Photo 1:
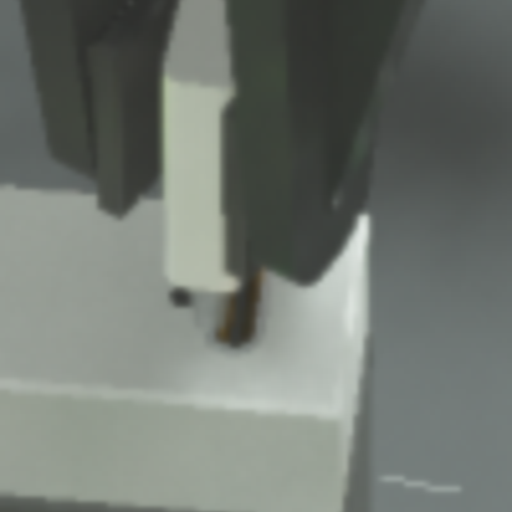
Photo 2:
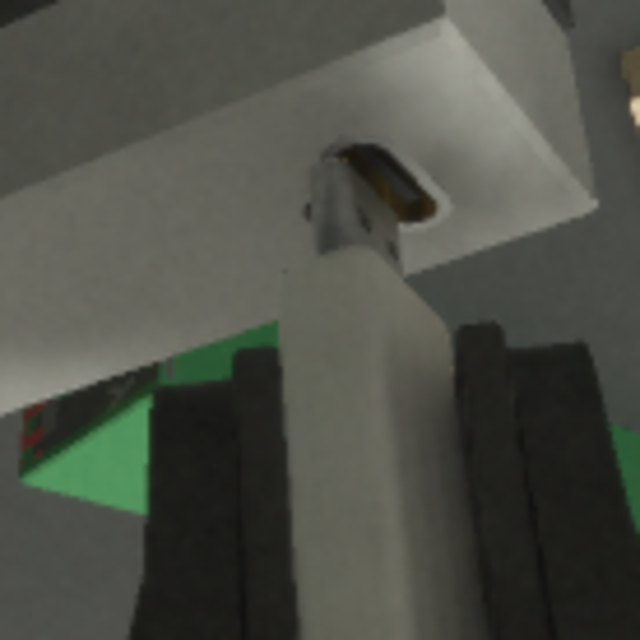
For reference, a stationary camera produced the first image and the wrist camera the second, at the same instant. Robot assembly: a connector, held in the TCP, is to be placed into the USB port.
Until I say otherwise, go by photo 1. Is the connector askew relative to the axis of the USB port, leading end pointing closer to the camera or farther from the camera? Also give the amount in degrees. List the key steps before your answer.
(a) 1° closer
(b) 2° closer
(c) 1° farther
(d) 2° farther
If it were straight, the connector would be seen about 40° from end-on
It's seen about 38° from end-on
Its rear end leans 40 - 38 = 2° closer to the camera, so its leading end points farther from the camera
=> d

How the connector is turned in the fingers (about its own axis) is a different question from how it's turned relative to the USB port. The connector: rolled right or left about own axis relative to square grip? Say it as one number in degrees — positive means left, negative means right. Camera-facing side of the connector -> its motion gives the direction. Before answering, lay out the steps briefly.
Across its leading end, its midline runs from (199, 289) to (231, 294)
Square in the fingers, that would run from (202, 285) to (229, 299)
So it's rolled about 23° right
=> -23

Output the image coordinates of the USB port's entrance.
(239, 302)

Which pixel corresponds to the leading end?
(215, 292)

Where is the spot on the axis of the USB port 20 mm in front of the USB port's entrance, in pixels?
(234, 128)

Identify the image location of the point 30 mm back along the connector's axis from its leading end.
(212, 32)

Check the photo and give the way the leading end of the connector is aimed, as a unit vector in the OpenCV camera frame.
[-0.01, 0.57, 0.82]

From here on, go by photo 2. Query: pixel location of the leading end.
(353, 193)

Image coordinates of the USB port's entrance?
(387, 184)

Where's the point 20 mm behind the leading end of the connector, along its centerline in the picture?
(387, 530)

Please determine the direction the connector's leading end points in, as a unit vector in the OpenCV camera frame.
[-0.10, -0.82, 0.57]

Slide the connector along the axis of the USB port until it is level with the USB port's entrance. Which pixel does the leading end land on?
(352, 189)

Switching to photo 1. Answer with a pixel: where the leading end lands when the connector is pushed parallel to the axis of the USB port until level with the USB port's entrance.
(215, 294)
